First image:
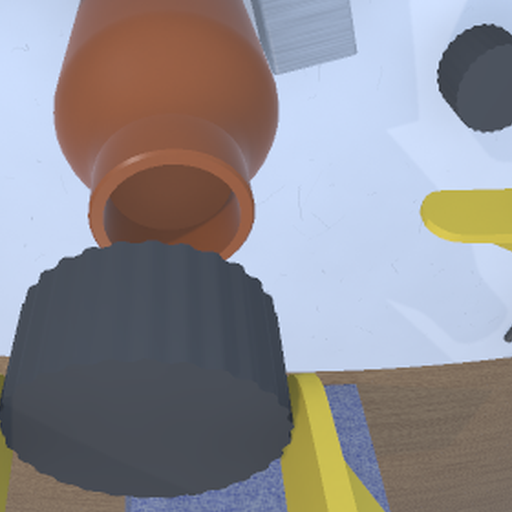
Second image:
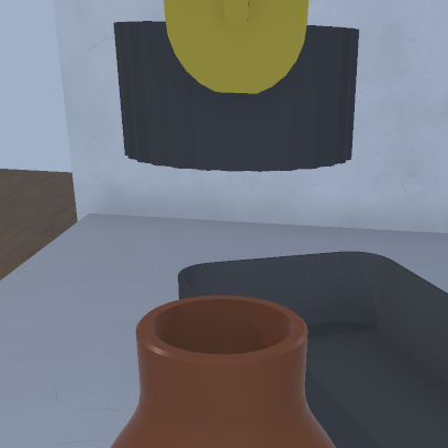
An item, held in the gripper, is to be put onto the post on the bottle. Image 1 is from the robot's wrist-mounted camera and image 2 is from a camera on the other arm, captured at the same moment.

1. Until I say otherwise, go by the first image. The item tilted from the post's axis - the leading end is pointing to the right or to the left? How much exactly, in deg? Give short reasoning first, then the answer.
Leading end at [148, 332]
10 mm back along its center line: [146, 384]
If it were straight, that would be at [148, 383]
The difference has a component of 2.2 px to the left
At about 6.97 px/mm, that's 2.2 / 6.97 = 0.3 mm
Its back end leans asin(0.3 / 10) = 2° that way, so its leading end points to the right
=> 2° right
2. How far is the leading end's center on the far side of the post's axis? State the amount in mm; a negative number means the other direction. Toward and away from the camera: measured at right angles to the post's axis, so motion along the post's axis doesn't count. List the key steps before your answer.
The first image: leading end at [148, 332], post at [172, 220]
The second image: leading end at [239, 153], post at [222, 324]
Let g be the gap along the axis, d the offset away from the first image's camera, and s the offset to the right in the first image
s ≈ -4.6 mm
In the first image it looks 17.4 mm out along the axis: 0.65 g + 0.76 d + 0.02 s = 17.4
In the second image it looks 30.3 mm out along the axis: 0.92 g + 0.01 d - 0.39 s = 30.3
Solving: g = 31.0 mm, d = -3.5 mm
=> -3.5
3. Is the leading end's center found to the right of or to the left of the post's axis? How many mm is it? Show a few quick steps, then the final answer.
Leading end at [148, 332], post at [172, 220]
Gap along the axis ≈ 31.0 mm
Pushed straight on, it lands at [148, 208]
Its miss has a component of 23.5 px to the left
Scale that way ≈ 5.15 px/mm
Offset = 23.5 / 5.15 = 4.6 mm
=> 4.6 mm left
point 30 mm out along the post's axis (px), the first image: [178, 339]
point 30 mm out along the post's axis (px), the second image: [221, 163]
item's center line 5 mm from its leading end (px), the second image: [239, 123]
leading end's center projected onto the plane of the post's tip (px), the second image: [239, 315]
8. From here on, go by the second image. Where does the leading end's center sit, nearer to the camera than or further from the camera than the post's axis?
further
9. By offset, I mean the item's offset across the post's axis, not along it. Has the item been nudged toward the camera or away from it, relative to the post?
Away from it
